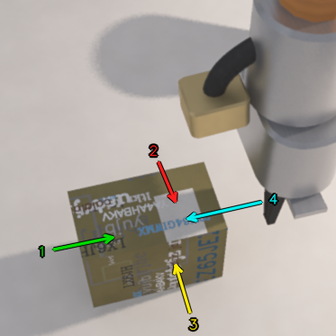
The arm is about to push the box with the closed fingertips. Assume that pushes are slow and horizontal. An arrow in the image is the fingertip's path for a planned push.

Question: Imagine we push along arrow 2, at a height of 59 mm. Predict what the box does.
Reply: It slides, and turns clockwise by about 20° (seen from above).
